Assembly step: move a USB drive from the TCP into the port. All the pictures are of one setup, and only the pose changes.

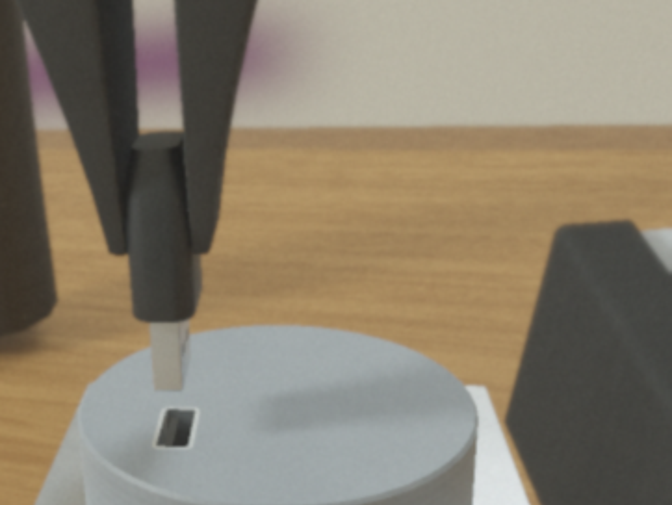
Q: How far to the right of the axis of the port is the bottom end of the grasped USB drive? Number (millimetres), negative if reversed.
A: 0
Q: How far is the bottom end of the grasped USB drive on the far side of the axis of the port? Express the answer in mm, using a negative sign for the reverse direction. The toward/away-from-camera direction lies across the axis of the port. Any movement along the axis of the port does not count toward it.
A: 0
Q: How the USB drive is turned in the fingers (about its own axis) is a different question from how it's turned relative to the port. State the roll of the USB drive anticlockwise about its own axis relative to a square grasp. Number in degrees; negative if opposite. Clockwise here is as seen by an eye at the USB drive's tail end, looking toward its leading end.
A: 0
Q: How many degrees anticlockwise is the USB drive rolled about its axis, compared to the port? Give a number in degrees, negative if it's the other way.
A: 0
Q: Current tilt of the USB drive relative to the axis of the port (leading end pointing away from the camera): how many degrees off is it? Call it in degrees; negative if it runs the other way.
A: 0
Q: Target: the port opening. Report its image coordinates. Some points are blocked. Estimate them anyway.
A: (176, 427)
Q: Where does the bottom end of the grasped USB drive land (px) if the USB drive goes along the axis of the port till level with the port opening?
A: (176, 427)
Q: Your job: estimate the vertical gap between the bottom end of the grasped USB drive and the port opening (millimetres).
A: 10 mm

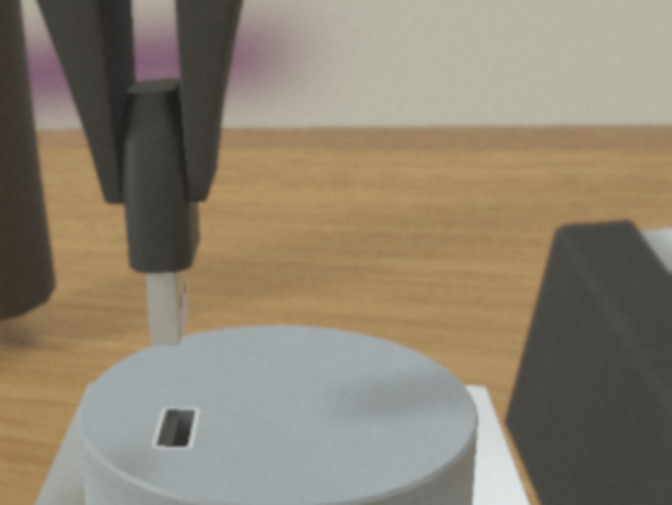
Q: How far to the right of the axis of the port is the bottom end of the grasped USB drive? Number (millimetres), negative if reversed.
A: 0
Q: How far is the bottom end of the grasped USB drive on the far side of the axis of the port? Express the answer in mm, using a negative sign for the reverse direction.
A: 0
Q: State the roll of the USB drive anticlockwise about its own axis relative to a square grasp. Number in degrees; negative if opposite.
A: 0
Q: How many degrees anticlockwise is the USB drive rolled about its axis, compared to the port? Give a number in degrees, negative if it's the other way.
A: 0
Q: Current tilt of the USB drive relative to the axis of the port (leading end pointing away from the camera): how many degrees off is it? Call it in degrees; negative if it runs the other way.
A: 0
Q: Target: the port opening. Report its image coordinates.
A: (176, 427)
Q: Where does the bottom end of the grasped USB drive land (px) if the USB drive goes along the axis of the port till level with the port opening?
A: (176, 427)
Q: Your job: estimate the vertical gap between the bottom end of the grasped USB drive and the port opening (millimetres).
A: 17 mm

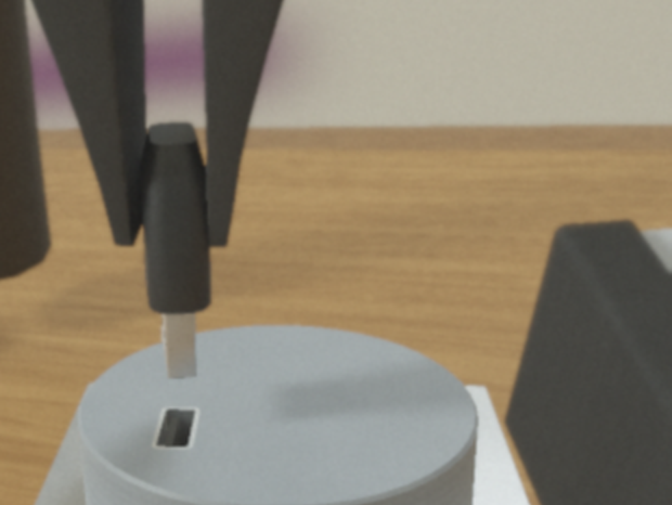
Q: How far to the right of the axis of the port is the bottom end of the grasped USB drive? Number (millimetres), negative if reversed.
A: 1
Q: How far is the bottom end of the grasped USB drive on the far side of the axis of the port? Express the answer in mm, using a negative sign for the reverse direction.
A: 3
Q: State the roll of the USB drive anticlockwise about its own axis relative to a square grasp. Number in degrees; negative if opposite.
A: 11
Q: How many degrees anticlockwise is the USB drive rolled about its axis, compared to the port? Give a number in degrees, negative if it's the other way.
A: 11
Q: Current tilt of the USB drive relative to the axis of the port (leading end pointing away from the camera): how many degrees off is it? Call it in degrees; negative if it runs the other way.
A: 4
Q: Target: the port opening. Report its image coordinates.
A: (176, 427)
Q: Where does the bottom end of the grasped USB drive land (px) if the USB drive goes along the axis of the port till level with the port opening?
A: (182, 417)
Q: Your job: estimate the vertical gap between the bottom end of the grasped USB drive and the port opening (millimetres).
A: 10 mm

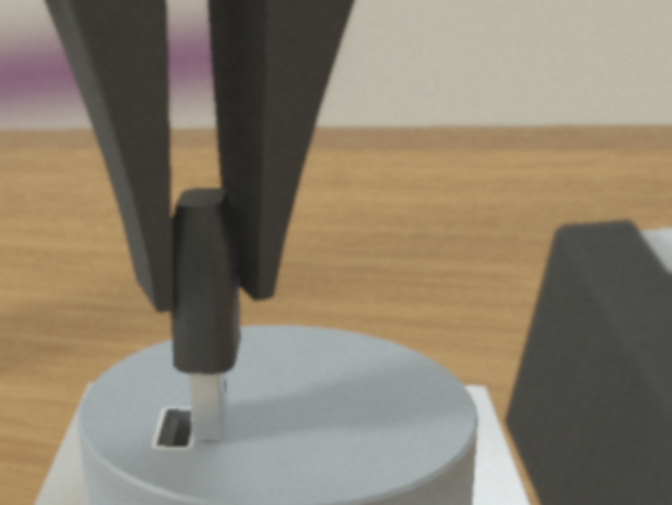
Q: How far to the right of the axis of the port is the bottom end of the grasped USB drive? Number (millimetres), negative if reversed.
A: 6
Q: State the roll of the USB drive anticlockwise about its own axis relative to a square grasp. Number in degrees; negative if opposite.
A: -20
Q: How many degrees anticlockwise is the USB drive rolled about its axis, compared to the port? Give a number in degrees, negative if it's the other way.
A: -1
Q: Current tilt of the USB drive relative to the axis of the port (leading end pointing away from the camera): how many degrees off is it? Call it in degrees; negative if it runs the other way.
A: -2
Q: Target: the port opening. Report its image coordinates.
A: (176, 427)
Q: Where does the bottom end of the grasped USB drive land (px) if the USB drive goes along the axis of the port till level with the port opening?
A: (211, 426)
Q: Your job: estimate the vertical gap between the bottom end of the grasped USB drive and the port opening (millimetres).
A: 0 mm

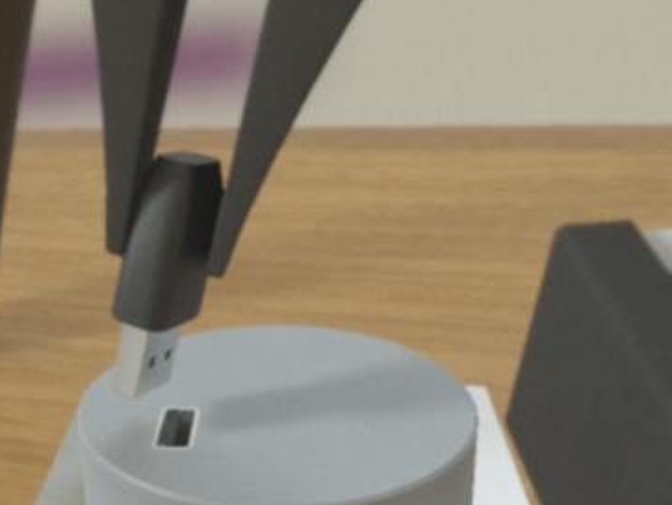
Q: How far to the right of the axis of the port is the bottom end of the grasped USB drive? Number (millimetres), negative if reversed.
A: -5
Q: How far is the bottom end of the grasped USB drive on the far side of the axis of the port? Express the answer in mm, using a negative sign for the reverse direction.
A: 1
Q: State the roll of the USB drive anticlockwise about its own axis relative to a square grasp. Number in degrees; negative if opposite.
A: -21
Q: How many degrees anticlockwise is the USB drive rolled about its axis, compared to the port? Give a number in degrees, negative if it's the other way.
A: -21
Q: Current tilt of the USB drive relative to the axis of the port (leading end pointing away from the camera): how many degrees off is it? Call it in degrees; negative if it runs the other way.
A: -3
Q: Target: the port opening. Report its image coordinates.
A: (176, 427)
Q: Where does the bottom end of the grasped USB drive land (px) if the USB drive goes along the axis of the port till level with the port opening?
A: (143, 426)
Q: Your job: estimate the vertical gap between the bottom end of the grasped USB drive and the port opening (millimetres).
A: 7 mm

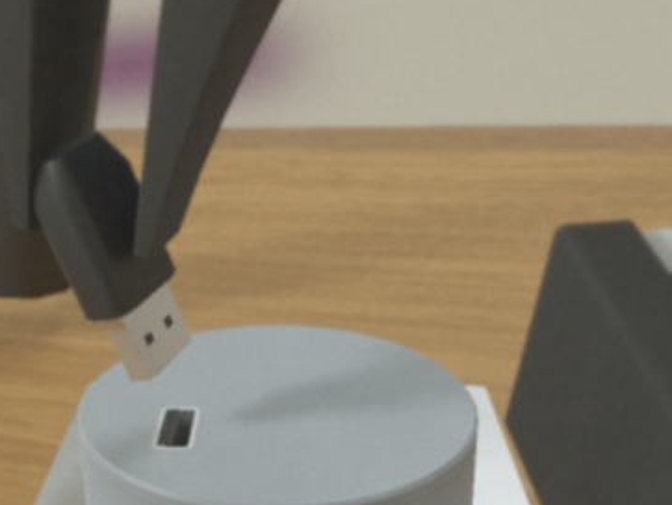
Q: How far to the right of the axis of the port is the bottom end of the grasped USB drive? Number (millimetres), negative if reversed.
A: -2
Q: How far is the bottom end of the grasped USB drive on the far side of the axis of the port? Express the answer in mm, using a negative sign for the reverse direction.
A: 3
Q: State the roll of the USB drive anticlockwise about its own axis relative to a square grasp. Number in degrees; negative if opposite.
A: -18
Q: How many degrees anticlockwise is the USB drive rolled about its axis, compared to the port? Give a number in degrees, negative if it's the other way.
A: -29
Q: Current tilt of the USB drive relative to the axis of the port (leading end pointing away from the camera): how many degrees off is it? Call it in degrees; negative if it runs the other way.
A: -1
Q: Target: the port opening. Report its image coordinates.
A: (176, 427)
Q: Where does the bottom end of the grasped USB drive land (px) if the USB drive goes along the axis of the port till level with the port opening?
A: (166, 420)
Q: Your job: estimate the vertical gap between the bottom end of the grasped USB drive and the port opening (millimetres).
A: 11 mm

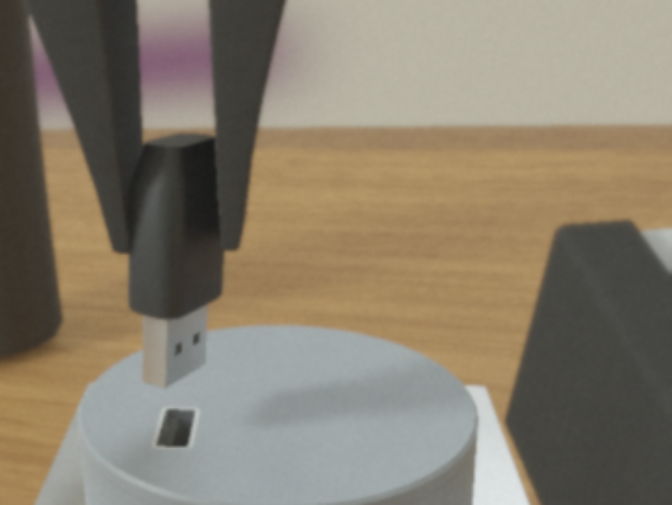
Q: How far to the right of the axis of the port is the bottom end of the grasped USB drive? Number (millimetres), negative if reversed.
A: 0
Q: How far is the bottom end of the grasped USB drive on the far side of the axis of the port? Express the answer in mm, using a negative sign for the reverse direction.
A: 2
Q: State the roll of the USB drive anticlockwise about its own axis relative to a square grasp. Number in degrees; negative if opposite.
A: -26
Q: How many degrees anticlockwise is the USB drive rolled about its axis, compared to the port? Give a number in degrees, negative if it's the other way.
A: -26
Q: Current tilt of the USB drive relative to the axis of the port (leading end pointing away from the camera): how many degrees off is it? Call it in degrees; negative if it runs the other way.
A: -2
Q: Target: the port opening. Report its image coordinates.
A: (176, 427)
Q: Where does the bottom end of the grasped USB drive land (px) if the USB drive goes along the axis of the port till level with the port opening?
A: (177, 423)
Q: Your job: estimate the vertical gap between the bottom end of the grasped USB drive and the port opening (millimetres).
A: 9 mm

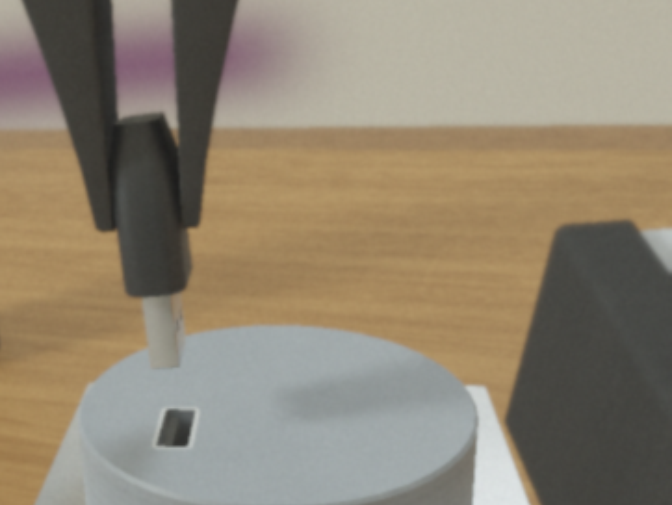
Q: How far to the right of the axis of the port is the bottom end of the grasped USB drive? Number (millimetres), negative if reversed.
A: 0
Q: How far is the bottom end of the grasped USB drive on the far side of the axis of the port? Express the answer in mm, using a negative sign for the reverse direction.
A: 1
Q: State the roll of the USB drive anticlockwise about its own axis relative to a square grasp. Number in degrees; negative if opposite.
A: -3
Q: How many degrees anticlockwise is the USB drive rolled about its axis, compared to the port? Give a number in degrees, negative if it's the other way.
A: 2
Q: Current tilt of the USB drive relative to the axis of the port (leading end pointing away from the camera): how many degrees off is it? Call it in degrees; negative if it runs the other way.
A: -5
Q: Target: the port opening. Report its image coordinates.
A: (176, 427)
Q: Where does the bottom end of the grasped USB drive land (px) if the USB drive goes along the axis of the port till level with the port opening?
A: (173, 423)
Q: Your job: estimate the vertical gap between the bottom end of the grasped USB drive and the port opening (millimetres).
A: 12 mm
